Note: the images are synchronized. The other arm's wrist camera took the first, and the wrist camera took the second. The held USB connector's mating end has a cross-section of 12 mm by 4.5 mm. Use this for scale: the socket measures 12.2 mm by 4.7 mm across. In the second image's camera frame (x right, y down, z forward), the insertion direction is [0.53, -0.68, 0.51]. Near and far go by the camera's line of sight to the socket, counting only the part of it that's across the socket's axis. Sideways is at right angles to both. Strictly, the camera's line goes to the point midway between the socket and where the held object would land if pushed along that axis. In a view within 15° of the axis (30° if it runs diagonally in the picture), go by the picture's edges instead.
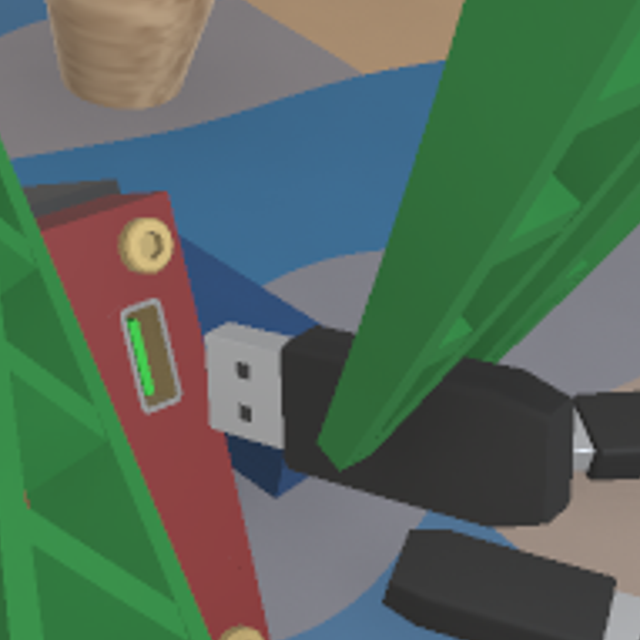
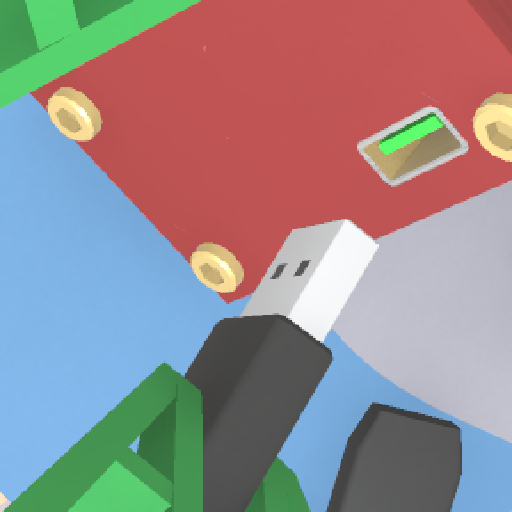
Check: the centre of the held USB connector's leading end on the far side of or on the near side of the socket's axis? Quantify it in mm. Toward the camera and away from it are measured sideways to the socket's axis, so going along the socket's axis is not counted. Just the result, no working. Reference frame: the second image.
1.5 mm to the far side
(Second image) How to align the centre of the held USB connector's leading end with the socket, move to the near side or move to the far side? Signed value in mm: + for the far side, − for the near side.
-1.5
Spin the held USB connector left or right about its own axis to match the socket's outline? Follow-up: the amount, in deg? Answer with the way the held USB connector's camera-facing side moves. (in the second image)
1° left
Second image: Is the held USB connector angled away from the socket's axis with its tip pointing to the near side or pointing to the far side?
near side
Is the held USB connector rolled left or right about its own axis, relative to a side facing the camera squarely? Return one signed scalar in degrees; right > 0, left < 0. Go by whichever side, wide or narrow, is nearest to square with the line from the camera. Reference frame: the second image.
21
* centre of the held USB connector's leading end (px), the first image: [218, 375]
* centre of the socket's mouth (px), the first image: [151, 355]
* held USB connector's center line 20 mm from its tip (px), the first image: [359, 412]
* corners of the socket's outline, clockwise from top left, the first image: [124, 314], [155, 303], [177, 396], [146, 408]
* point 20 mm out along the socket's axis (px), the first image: [249, 365]
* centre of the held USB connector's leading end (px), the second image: [335, 235]
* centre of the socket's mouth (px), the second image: [411, 147]
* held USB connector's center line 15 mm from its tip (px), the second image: [260, 361]
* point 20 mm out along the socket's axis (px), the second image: [311, 274]
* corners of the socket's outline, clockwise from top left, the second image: [362, 148], [433, 110], [463, 146], [390, 181]
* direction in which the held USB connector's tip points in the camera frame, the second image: [0.50, -0.83, 0.25]
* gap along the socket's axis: 13.6 mm
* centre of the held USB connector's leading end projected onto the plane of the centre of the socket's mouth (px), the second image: [402, 151]
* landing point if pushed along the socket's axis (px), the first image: [153, 368]
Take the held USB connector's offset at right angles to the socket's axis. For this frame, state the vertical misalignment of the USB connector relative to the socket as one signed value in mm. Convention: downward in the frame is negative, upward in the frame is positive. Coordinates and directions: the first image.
-1.5 mm
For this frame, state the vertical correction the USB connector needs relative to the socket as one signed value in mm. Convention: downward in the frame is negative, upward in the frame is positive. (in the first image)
+1.5 mm
